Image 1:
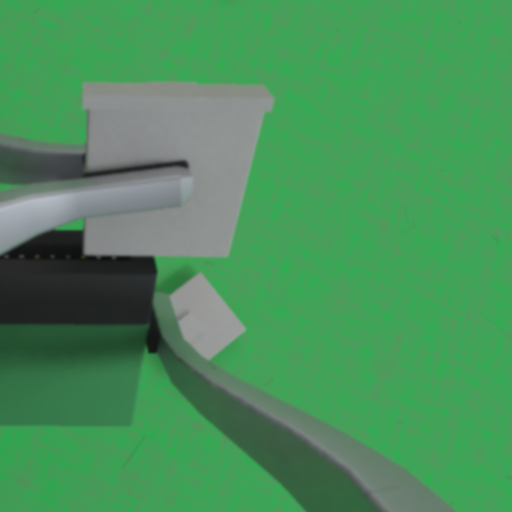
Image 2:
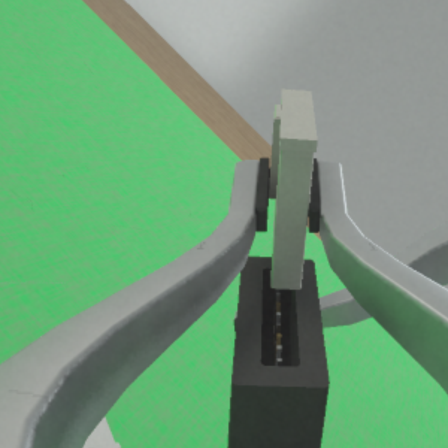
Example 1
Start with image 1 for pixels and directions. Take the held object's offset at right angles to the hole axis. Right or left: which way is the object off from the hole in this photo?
It's off to the right.

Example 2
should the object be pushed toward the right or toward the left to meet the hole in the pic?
toward the left

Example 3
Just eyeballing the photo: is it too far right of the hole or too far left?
It's too far right.
